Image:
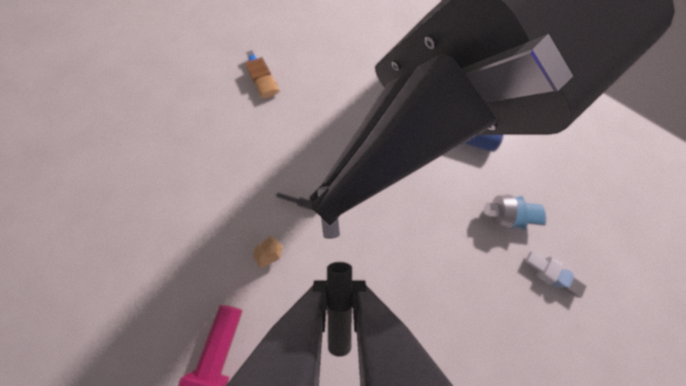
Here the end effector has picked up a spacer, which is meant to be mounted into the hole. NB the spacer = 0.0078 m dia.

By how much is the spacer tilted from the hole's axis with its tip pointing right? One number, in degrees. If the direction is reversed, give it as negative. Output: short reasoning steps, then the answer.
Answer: Tip at x=331, y=235
20 mm back along its center line: x=326, y=192
If it were straight, that would be at x=331, y=192
The difference has a component of 4.4 px left
At about 2.29 px/mm, that's 4.4 / 2.29 = 1.9 mm
Its back end leans asin(1.9 / 20) = 5° that way, so its tip points right
Answer: 5
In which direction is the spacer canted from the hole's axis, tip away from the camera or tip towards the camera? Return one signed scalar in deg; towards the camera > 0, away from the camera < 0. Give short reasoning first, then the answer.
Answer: Tip at x=331, y=235
20 mm back along its center line: x=326, y=192
If it were straight, that would be at x=331, y=192
The difference has a component of 0.5 px away from the camera
At about 0.59 px/mm, that's 0.5 / 0.59 = 0.8 mm
Its back end leans asin(0.8 / 20) = 2° that way, so its tip points towards the camera
Answer: 2
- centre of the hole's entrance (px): x=339, y=267
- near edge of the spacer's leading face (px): x=331, y=238
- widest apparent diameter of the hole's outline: 17 px
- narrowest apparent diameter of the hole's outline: 9 px
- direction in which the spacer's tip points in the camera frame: [0.10, 0.97, 0.21]
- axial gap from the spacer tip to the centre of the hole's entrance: 15.2 mm
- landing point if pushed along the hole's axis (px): x=331, y=265
